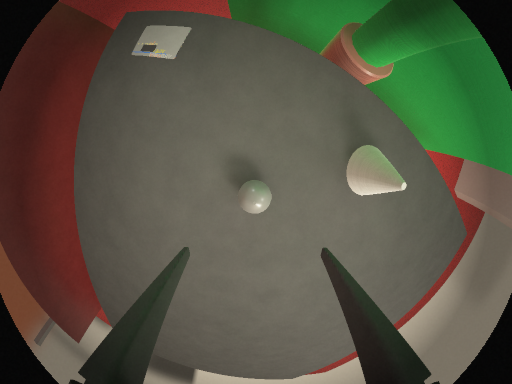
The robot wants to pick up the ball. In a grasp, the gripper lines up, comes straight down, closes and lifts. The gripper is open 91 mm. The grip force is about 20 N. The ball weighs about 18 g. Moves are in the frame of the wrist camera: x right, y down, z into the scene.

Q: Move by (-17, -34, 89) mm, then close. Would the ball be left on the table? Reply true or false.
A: false

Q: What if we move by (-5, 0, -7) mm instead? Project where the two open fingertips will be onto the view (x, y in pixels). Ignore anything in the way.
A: (178, 253) and (317, 255)

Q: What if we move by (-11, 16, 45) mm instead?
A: (197, 250) and (292, 252)

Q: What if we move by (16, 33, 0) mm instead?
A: (214, 293) and (334, 288)

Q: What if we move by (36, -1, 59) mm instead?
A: (246, 231) and (332, 229)

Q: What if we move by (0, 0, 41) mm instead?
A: (205, 236) and (305, 236)

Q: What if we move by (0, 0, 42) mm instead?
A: (206, 236) and (305, 236)

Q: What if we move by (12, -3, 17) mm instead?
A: (211, 240) and (327, 239)
